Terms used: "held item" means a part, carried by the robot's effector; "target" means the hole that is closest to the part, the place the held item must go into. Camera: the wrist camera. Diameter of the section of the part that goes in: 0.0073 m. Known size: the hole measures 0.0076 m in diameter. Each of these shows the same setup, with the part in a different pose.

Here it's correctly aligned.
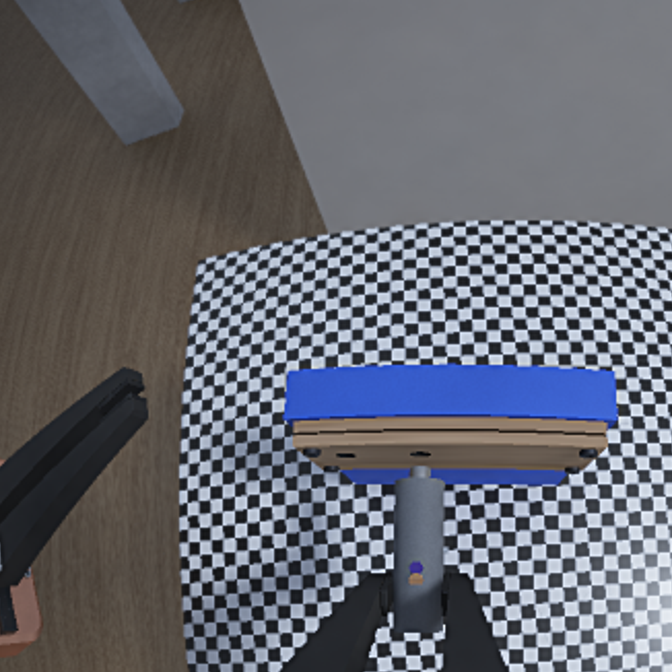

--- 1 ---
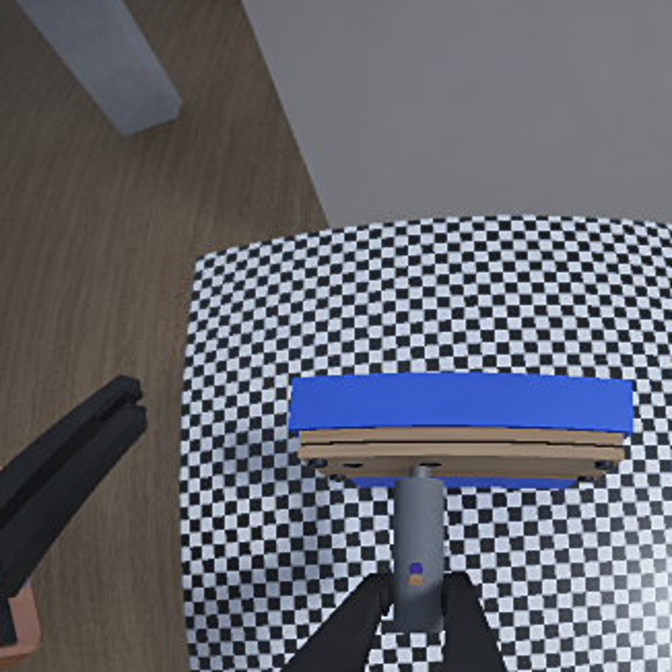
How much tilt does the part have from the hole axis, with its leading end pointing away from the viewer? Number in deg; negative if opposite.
0
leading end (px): (419, 467)
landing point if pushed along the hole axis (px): (419, 467)
